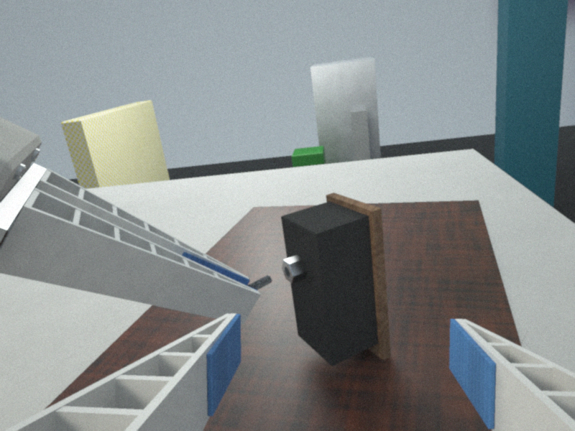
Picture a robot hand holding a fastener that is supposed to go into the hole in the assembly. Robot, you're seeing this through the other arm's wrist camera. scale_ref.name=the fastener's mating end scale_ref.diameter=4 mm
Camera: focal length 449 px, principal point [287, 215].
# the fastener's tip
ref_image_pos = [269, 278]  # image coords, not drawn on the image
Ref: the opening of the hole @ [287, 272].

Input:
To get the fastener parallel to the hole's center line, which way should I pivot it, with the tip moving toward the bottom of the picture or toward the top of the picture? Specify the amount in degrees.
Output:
Down, 6.6°
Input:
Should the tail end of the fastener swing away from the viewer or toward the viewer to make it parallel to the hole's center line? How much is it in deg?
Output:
Can't tell exactly from this view: somewhere between 11.0° toward and 19.0° away. A closer look or another angle would help.
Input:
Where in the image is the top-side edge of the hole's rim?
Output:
[285, 266]
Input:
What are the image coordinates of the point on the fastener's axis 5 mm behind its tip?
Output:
[260, 283]
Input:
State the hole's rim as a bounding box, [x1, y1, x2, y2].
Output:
[284, 266, 290, 277]
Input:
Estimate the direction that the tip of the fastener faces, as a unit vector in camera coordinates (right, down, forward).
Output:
[0.72, -0.32, 0.61]
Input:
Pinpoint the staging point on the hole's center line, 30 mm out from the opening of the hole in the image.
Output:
[227, 294]
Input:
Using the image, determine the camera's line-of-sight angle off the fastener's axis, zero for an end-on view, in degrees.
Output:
57.8°
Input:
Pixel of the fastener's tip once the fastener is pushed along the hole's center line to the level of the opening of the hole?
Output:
[287, 271]
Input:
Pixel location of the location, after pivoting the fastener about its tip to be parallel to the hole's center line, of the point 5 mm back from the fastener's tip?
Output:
[259, 282]
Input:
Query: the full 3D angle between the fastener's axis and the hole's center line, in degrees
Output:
14.1°
